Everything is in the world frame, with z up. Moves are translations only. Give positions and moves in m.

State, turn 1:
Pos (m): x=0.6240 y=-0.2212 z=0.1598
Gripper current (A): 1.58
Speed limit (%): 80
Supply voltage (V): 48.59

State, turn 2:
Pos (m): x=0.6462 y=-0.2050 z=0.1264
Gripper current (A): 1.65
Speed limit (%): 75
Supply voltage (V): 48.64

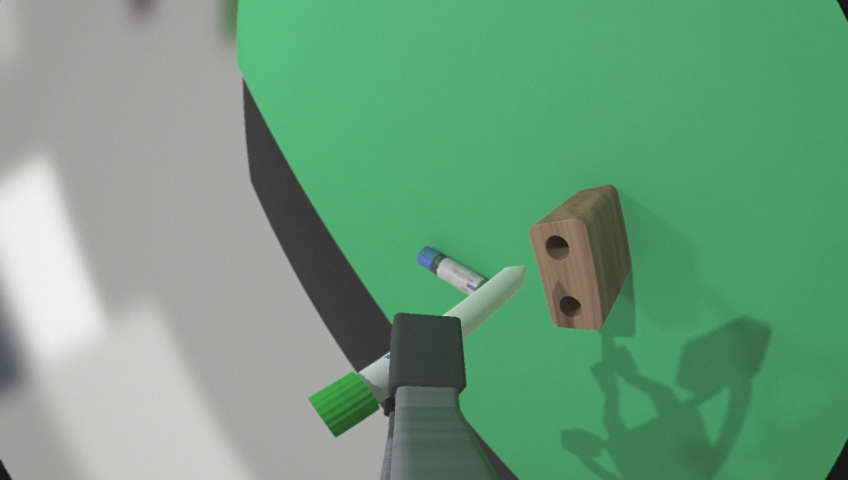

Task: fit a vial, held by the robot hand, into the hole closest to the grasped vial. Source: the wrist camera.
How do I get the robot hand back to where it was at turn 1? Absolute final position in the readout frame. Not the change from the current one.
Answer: x=0.6240 y=-0.2212 z=0.1598
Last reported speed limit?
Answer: 75%
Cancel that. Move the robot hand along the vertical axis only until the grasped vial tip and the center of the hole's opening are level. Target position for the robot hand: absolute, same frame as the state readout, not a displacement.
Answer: x=0.6462 y=-0.2050 z=0.1044
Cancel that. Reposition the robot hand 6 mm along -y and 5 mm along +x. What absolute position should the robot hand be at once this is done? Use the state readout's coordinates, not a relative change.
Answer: x=0.6512 y=-0.2110 z=0.1264
